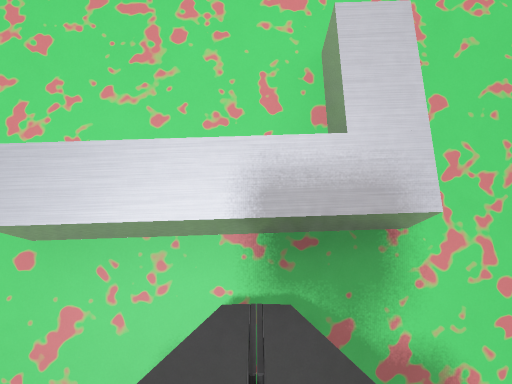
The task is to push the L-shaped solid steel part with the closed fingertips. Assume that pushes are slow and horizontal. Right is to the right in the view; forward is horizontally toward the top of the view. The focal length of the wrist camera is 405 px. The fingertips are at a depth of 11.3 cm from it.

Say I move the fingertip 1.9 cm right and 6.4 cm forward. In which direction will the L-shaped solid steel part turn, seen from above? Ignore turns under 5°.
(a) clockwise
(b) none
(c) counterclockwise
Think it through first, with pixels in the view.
The push goes from [256, 309] to [316, 99].
In the view, it goes mostly up.
The center of mass is at [257, 161].
The push's line passes right of the center of mass.
Pushing up, right of the center of mass, turns it counterclockwise.
Answer: c
